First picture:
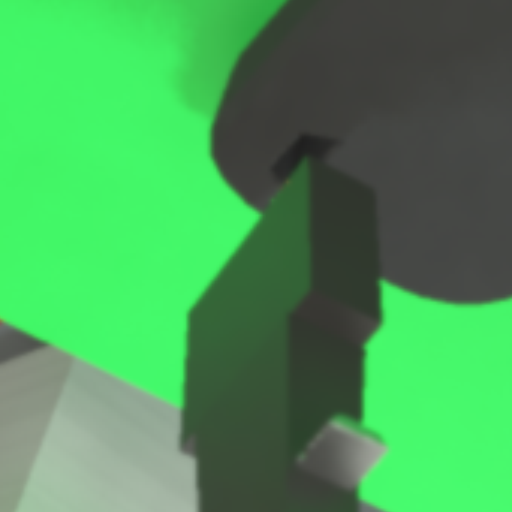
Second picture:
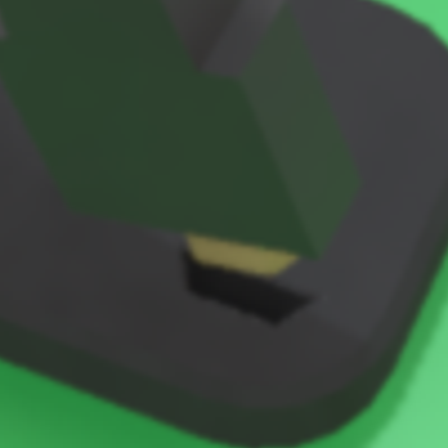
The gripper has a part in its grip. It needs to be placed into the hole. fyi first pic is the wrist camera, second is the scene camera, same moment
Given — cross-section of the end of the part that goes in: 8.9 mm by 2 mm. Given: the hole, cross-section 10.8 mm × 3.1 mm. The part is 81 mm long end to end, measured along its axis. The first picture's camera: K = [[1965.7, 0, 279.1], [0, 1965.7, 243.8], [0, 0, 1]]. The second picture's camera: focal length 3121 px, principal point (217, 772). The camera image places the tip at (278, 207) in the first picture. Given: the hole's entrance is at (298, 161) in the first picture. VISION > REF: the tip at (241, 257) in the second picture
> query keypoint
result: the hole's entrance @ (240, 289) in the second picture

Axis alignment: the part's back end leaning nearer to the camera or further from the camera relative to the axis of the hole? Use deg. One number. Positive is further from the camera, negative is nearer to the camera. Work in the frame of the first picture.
-19

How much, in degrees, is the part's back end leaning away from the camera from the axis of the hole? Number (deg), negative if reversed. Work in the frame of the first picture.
-19

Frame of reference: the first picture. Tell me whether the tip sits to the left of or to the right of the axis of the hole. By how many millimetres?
0 mm

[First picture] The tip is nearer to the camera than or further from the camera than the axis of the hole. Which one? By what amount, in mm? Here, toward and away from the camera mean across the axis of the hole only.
0 mm
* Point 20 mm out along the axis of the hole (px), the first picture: (243, 331)
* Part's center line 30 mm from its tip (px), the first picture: (278, 427)
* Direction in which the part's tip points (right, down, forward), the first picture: [0.00, -0.61, 0.79]
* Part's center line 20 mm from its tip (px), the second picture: (154, 71)
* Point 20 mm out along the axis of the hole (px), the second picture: (241, 154)
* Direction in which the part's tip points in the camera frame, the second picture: [0.30, 0.50, 0.81]
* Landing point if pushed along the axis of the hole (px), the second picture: (241, 294)
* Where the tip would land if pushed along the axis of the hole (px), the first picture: (294, 160)

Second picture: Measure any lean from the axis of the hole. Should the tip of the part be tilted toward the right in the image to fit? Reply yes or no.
no

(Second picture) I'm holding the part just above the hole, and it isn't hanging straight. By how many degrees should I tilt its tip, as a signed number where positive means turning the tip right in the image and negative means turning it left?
-18°
